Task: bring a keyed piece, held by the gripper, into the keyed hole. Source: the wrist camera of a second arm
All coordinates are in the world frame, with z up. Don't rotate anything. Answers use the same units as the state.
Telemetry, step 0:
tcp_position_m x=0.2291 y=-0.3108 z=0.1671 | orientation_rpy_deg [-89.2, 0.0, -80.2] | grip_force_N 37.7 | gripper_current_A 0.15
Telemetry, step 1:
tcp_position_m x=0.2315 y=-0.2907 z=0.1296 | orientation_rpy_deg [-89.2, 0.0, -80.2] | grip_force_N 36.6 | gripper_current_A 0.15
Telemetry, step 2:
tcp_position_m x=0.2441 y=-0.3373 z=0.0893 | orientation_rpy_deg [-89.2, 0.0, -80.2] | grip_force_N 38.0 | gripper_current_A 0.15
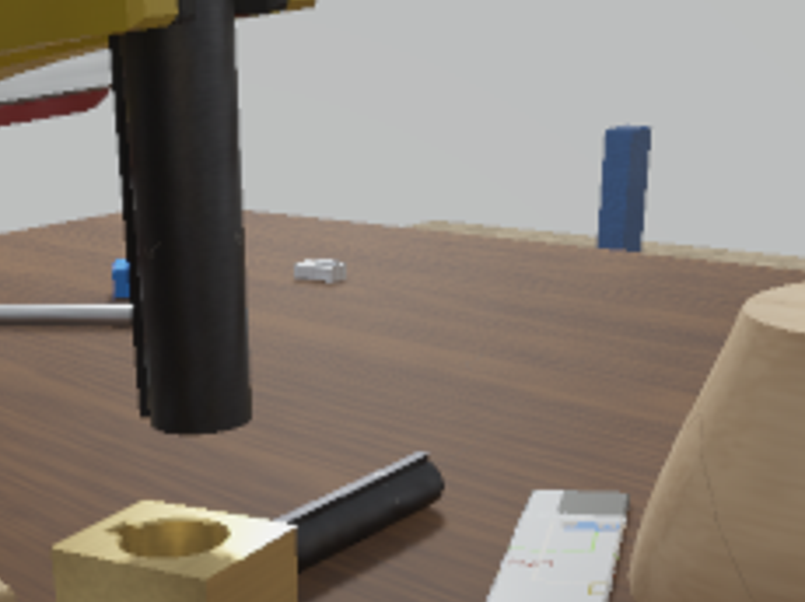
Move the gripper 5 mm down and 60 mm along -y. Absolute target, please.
x=0.2441 y=-0.3973 z=0.0843
